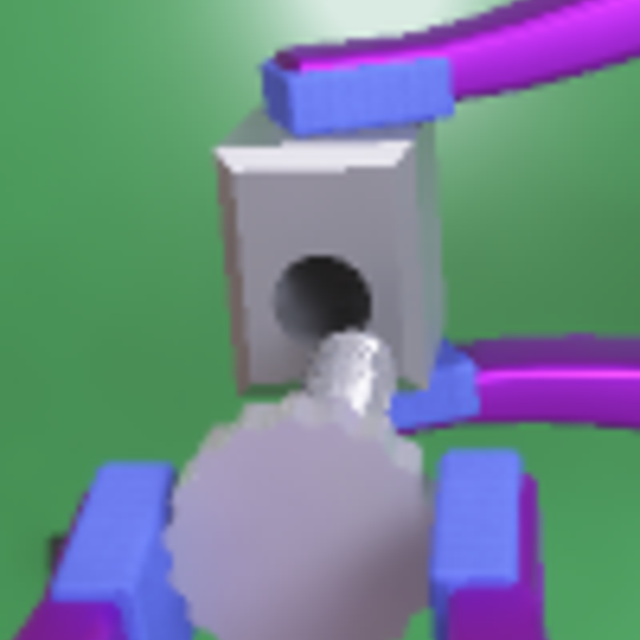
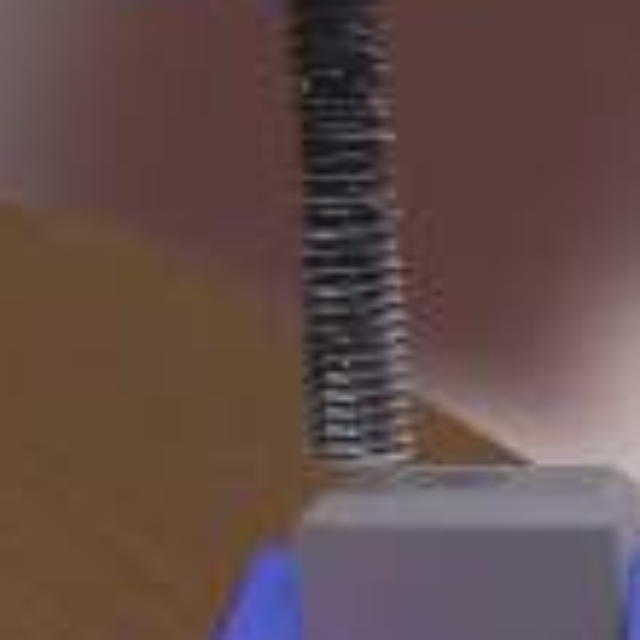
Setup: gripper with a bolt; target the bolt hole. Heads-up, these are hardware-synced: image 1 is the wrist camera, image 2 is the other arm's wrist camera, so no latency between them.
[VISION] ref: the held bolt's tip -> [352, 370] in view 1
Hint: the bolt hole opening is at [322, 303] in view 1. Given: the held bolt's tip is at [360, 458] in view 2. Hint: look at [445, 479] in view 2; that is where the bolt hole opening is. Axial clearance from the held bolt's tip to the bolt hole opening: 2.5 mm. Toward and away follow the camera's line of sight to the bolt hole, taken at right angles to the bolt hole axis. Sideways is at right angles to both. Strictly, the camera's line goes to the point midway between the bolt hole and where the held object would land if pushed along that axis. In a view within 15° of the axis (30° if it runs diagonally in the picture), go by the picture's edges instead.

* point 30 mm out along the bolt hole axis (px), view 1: [283, 380]
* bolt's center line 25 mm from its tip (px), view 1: [332, 442]
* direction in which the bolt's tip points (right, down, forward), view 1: [-0.01, -0.33, 0.95]
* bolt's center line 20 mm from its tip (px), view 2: [347, 239]
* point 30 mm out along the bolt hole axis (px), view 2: [433, 155]
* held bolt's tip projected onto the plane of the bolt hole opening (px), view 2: [361, 484]
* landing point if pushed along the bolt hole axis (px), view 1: [355, 364]

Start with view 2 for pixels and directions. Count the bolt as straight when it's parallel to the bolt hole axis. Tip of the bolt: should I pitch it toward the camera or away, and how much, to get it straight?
Toward, 2°

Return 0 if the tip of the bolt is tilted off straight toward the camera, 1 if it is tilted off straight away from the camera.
1

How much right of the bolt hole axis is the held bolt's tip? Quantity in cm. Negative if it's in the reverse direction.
-0.78

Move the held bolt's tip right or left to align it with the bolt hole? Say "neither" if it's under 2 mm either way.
right

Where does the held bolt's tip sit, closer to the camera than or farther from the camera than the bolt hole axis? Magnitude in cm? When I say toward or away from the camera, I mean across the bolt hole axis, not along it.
0.15 cm closer

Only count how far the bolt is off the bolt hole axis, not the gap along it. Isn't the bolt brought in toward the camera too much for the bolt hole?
Yes

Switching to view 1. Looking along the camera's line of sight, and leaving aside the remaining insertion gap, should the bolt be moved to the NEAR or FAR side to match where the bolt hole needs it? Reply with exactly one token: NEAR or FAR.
NEAR

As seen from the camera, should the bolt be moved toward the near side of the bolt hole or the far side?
near
